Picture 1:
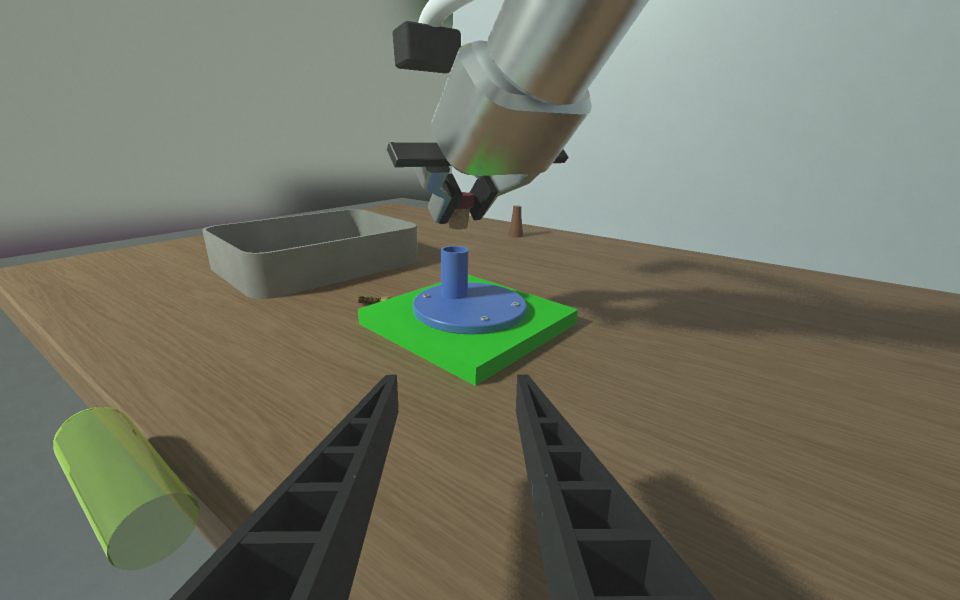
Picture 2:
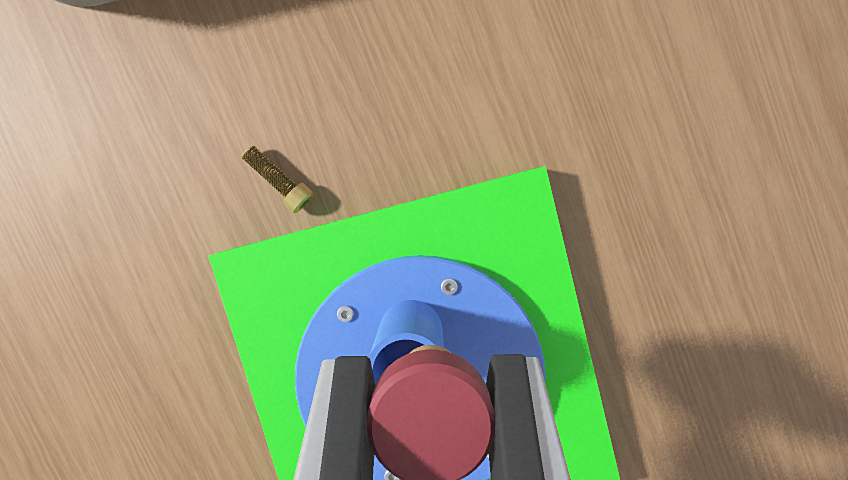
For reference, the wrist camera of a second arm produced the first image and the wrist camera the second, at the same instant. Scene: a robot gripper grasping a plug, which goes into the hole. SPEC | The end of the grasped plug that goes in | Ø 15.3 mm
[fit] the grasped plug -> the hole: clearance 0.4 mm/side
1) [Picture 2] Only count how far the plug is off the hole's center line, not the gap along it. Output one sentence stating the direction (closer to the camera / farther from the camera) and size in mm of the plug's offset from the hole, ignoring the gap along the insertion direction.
The plug is 5 mm closer to the camera.
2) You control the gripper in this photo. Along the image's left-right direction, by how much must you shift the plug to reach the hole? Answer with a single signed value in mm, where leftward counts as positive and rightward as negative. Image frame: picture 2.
+6 mm
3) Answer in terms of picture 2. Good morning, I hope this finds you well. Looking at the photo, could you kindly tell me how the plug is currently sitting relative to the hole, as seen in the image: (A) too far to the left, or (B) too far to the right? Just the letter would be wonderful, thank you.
B
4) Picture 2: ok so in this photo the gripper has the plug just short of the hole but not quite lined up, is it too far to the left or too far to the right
too far to the right
